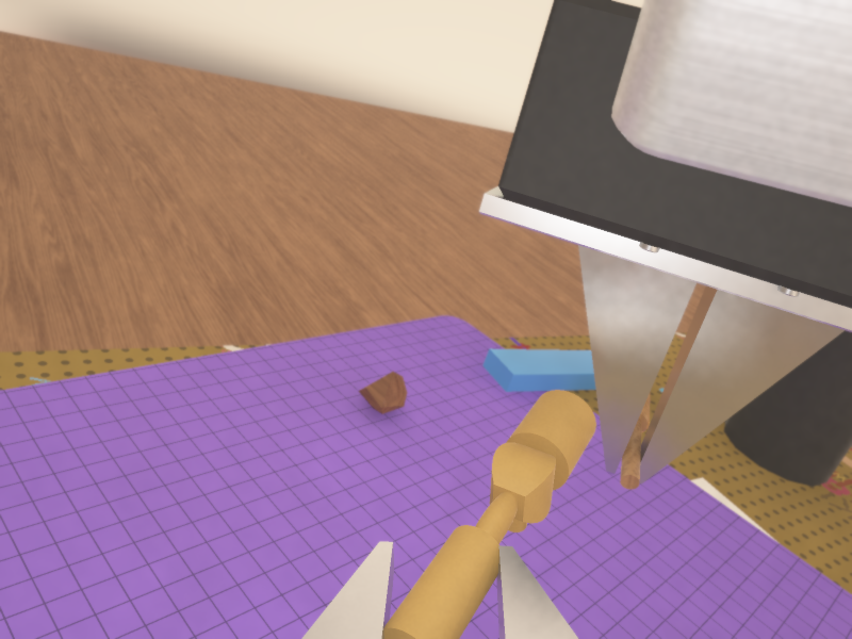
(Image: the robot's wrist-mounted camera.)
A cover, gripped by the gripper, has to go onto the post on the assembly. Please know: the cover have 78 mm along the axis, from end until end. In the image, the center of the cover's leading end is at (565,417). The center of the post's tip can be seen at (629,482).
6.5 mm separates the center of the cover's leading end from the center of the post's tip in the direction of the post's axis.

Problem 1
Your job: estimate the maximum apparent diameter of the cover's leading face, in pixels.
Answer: 66

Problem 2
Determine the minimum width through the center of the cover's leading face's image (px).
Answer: 49

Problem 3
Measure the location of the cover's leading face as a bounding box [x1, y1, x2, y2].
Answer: [535, 389, 596, 444]

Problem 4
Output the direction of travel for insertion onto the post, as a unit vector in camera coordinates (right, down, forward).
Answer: [0.28, -0.47, 0.83]

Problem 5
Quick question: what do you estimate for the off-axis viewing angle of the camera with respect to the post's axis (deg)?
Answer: 41

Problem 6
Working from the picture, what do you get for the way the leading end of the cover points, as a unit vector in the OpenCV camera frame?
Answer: [0.51, -0.42, 0.75]

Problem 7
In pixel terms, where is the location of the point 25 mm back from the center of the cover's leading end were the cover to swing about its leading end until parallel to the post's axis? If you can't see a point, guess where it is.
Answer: (552,482)

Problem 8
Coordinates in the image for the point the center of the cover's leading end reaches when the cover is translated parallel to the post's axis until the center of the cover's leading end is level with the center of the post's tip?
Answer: (568,402)

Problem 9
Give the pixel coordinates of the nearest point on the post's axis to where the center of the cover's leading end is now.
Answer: (628,498)

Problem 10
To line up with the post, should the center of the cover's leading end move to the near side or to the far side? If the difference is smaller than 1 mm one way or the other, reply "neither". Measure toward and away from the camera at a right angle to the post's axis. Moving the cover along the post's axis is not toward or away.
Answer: Far side

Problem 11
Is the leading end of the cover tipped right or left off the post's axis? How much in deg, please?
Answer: 14° right

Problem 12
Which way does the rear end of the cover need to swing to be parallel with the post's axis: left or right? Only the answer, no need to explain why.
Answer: Right

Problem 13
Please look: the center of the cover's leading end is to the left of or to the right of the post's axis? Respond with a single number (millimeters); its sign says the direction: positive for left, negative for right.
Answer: +18.3

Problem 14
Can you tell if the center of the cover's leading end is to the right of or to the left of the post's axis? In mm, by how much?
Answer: 18.3 mm left
